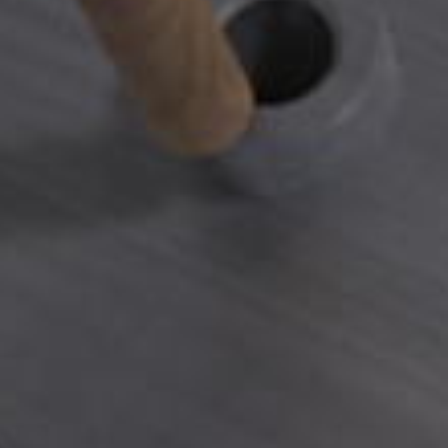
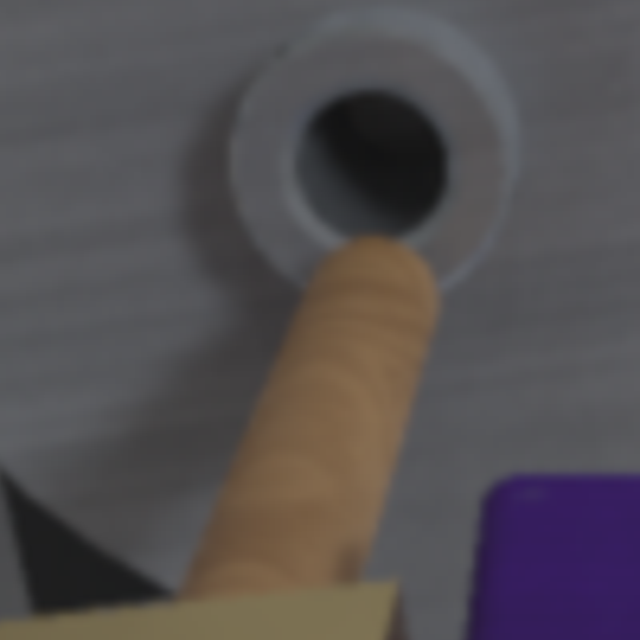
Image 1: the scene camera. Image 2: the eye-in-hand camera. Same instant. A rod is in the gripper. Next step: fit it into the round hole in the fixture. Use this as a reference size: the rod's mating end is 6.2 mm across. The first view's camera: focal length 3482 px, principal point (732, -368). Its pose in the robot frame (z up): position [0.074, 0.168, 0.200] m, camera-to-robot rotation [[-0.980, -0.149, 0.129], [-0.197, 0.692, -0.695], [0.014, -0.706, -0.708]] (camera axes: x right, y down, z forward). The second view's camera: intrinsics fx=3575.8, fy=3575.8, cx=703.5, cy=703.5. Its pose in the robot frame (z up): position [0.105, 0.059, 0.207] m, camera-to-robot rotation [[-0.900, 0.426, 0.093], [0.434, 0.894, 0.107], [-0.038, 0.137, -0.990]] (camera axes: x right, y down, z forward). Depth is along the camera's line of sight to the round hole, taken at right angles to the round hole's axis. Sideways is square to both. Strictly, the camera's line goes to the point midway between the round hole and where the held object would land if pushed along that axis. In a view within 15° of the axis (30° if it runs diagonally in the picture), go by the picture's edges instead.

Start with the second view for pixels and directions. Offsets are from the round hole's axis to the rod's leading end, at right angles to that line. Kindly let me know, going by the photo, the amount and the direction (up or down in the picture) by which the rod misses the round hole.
Down, 6 mm
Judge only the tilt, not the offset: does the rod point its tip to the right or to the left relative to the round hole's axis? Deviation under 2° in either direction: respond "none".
none
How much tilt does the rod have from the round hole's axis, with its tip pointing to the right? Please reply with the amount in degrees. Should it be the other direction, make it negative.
0
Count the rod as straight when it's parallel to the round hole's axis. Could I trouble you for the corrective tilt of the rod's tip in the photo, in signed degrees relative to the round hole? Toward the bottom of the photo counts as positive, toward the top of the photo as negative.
+2°
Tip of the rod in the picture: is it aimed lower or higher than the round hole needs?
higher
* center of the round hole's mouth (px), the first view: (271, 45)
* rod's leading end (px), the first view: (199, 108)
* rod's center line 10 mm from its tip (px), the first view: (158, 30)
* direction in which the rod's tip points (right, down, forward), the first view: [0.10, 0.54, 0.83]
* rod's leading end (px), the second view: (373, 300)
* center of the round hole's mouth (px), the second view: (370, 169)
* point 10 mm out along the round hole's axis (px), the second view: (349, 210)
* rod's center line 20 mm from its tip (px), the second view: (329, 424)
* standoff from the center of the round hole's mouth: 2 mm
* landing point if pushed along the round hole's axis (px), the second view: (376, 293)
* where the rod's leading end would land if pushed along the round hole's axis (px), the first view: (205, 121)
